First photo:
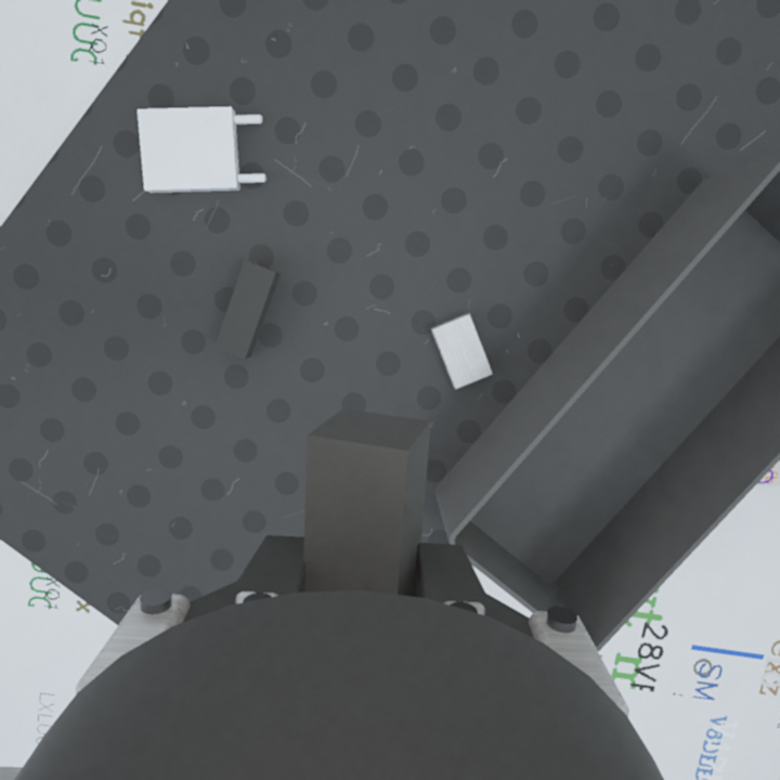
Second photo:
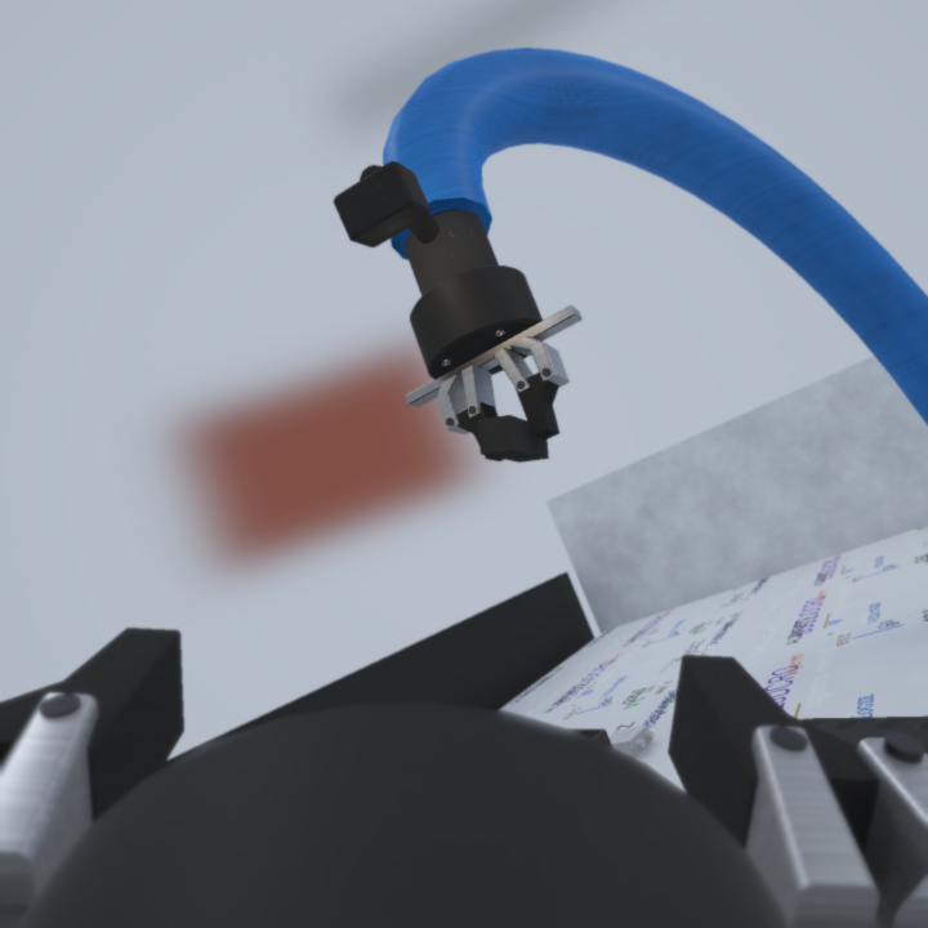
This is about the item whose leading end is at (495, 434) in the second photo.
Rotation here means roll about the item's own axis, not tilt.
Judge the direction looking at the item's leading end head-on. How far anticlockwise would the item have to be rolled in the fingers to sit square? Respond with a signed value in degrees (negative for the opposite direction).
17
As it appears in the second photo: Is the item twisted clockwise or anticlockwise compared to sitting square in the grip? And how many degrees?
Clockwise, 17°
